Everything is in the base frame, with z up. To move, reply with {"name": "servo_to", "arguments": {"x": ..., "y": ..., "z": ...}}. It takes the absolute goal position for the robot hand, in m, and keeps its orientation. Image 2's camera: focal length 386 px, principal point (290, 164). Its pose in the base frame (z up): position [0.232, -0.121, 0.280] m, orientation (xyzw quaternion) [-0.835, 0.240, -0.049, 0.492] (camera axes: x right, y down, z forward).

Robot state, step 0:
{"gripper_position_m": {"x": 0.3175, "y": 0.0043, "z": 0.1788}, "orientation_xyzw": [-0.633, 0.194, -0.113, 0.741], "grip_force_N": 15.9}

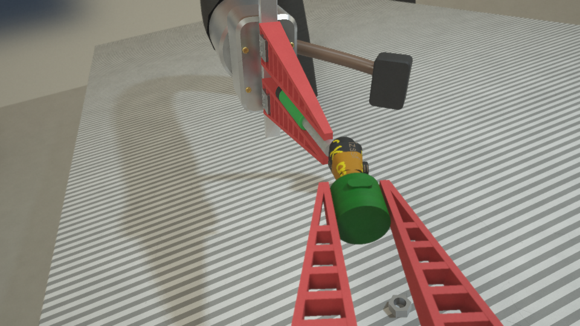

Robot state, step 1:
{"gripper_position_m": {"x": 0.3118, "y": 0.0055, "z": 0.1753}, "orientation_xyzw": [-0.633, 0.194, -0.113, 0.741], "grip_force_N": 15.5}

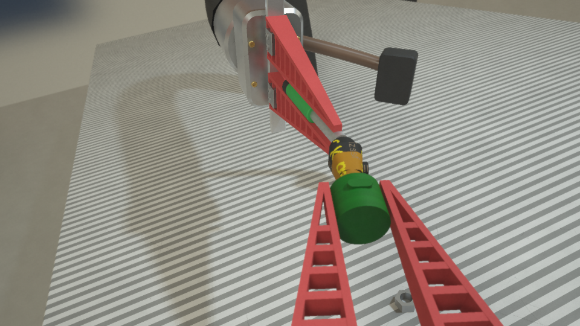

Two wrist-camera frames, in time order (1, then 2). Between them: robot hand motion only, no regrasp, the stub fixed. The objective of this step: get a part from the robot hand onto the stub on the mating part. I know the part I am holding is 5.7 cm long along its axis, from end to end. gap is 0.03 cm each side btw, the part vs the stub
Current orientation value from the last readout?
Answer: [-0.633, 0.194, -0.113, 0.741]
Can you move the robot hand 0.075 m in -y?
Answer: {"name": "servo_to", "arguments": {"x": 0.3118, "y": -0.0695, "z": 0.1753}}
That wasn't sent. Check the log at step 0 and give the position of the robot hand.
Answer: {"x": 0.3175, "y": 0.0043, "z": 0.1788}
